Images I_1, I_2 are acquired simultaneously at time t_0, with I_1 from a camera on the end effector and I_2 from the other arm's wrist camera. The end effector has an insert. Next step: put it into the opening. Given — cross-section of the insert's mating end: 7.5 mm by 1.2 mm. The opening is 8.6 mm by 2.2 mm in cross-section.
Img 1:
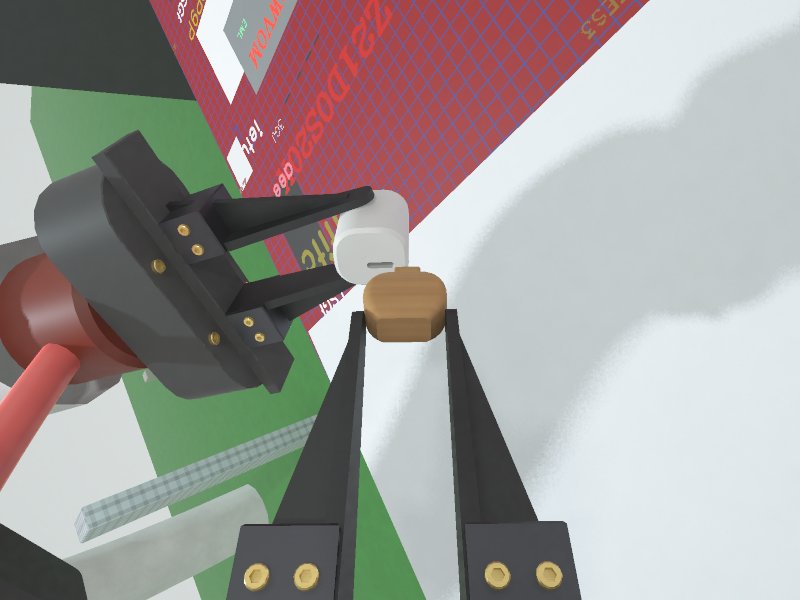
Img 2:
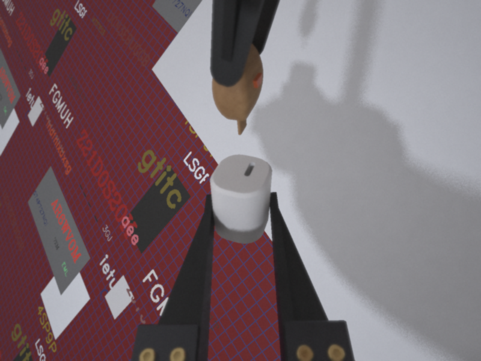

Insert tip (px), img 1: (407, 268)
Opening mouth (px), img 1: (380, 265)
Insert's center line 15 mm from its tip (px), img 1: (405, 297)
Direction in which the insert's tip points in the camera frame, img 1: [0.04, -0.57, 0.82]
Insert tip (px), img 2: (242, 129)
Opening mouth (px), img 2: (249, 169)
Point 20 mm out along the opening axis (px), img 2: (250, 122)
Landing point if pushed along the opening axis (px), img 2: (242, 152)
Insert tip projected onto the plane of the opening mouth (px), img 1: (407, 248)

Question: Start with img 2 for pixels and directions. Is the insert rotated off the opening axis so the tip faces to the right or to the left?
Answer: Right

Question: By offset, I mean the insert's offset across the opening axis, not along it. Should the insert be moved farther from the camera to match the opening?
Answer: No

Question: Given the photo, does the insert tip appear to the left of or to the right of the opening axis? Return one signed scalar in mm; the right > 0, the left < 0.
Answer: -2.8

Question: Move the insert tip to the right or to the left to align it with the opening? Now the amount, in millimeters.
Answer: 2.8 mm right
